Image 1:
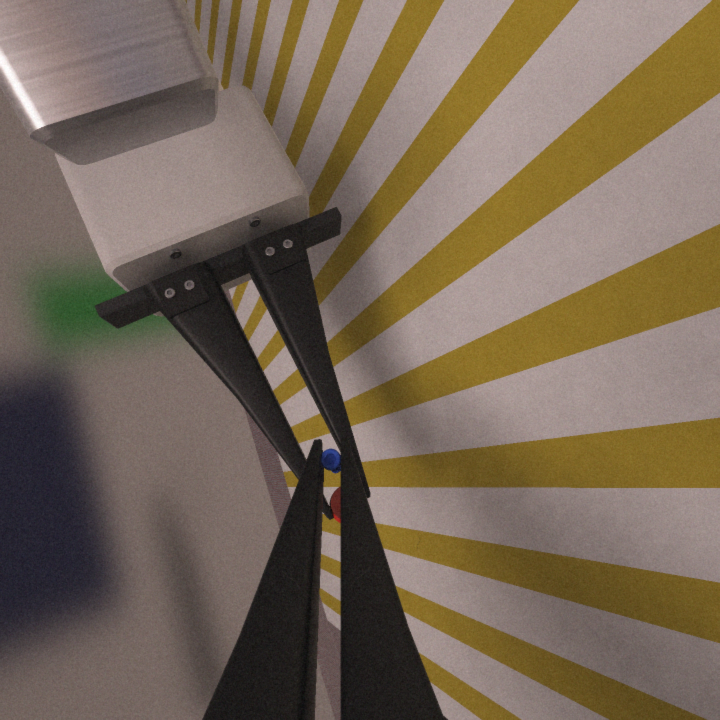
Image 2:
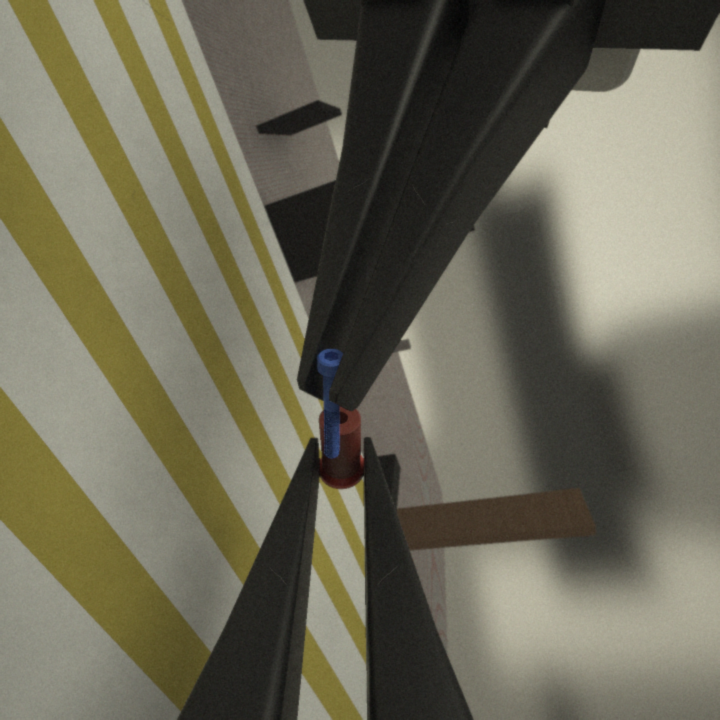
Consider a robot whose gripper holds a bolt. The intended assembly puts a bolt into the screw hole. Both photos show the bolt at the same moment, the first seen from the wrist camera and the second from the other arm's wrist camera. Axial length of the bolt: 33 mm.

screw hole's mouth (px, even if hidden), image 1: (347, 502)
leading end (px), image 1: (335, 468)
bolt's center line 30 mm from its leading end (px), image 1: (331, 460)
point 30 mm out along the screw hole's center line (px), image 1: (347, 497)
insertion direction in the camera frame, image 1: [-0.02, 0.37, 0.93]
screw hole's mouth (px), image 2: (339, 417)
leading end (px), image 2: (331, 452)
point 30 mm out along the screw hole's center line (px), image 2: (336, 335)
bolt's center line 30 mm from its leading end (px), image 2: (331, 367)
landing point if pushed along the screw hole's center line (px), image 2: (331, 453)
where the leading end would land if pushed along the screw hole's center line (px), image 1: (335, 468)
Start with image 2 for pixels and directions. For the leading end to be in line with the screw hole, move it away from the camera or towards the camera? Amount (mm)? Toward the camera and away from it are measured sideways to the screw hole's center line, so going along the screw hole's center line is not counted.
away, 13 mm
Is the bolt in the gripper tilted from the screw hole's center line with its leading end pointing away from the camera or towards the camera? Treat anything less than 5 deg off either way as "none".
none
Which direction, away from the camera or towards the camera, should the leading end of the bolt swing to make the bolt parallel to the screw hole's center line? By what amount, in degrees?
away, 1 deg
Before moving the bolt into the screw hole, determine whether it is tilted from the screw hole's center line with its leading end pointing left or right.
left
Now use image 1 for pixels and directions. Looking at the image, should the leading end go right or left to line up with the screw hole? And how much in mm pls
right, 5 mm
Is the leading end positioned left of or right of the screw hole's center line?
left
